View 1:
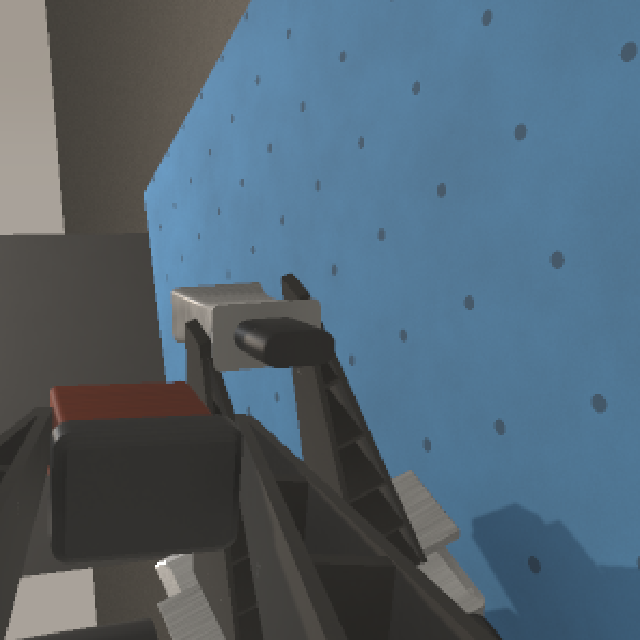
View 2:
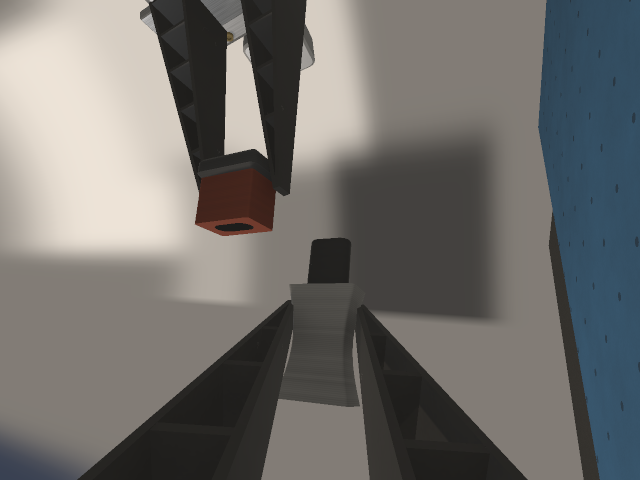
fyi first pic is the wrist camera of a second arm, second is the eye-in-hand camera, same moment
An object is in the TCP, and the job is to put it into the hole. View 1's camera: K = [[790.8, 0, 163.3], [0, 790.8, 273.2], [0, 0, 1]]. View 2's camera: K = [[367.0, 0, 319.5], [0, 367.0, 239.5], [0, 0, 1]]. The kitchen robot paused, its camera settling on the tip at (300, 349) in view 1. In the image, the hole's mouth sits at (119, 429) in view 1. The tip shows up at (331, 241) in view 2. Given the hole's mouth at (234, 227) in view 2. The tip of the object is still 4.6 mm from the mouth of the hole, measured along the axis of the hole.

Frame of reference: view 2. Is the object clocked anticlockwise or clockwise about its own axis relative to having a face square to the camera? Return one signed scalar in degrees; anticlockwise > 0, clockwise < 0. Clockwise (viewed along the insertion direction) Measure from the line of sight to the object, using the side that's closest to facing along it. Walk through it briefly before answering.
Across its tip, its midline runs from (313, 242) to (349, 240)
Square to the camera, that would run from (312, 240) to (350, 243)
So it's rolled about 22° anticlockwise
So: +22
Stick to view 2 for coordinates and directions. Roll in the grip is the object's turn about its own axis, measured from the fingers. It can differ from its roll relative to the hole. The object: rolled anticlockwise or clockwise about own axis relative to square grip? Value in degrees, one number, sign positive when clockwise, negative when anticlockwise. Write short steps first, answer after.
Across its tip, its midline runs from (313, 242) to (349, 240)
Square in the fingers, that would run from (312, 240) to (350, 243)
So it's rolled about 22° anticlockwise
So: -22
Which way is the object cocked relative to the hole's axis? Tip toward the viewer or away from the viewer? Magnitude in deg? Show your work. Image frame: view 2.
If it were straight, the object would be seen about 74° from end-on
It's seen about 69° from end-on
Its back end leans 74 - 69 = 5° toward the viewer, so its tip points away from the viewer
So: 5° away
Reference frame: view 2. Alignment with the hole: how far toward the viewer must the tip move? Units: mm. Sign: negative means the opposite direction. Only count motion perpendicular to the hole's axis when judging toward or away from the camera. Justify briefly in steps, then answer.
View 2: tip at (331, 241), hole at (234, 227)
View 1: tip at (300, 349), hole at (119, 429)
Let g be the gap along the axis, d the offset away from view 2's camera, and s the offset to the right in view 2
s ≈ 32.6 mm
In view 2 it looks 0.9 mm out along the axis: 0.96 g + 0.29 d - 0.04 s = 0.9
In view 1 it looks -0.8 mm out along the axis: 0.41 g + 0.9 d + 0.13 s = -0.8
Solving: g = 4.6 mm, d = -7.7 mm
So: -7.7
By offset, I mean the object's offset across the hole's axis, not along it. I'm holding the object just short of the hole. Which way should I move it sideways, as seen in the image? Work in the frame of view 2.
Left.
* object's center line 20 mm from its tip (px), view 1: (260, 331)
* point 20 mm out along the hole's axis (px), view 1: (101, 388)
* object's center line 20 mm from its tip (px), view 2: (326, 302)
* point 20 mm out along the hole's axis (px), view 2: (227, 285)
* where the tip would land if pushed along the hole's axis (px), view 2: (331, 228)
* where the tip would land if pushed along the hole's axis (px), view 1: (311, 357)
